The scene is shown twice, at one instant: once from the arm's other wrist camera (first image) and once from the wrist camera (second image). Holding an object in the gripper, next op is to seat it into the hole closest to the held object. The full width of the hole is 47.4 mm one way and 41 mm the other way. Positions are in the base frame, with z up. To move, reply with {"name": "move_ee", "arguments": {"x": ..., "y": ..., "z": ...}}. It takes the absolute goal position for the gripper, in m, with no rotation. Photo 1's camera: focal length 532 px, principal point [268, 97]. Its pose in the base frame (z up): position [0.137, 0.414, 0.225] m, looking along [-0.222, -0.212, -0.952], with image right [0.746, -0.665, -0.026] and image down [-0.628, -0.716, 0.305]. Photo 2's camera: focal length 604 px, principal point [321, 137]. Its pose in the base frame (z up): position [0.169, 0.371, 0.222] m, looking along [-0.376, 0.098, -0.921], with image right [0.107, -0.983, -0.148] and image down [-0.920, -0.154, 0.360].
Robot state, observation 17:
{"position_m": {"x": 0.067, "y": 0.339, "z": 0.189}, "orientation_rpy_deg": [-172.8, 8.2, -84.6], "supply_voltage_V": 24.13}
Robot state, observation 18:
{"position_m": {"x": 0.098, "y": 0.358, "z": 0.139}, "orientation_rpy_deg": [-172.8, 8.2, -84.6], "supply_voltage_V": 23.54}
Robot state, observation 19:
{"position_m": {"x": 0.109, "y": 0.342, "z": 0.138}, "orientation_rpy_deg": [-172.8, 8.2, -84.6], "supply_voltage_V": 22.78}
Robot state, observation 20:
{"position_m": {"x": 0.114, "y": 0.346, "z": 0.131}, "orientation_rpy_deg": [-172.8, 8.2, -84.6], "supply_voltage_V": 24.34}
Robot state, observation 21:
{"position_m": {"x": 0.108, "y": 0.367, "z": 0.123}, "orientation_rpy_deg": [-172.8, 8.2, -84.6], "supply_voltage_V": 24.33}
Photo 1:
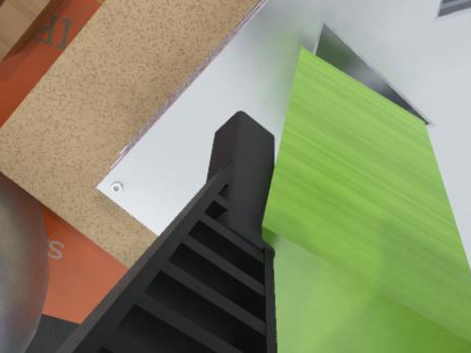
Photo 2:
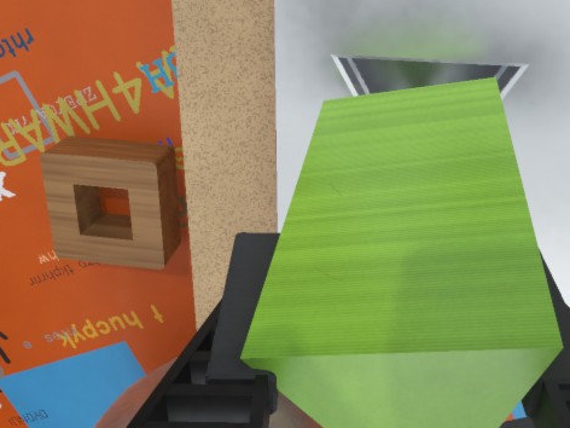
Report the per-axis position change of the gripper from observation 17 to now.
{"x": 0.041, "y": 0.028, "z": -0.066}
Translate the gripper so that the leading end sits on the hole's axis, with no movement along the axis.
{"name": "move_ee", "arguments": {"x": 0.110, "y": 0.365, "z": 0.123}}
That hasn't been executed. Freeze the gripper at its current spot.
{"name": "move_ee", "arguments": {"x": 0.108, "y": 0.367, "z": 0.123}}
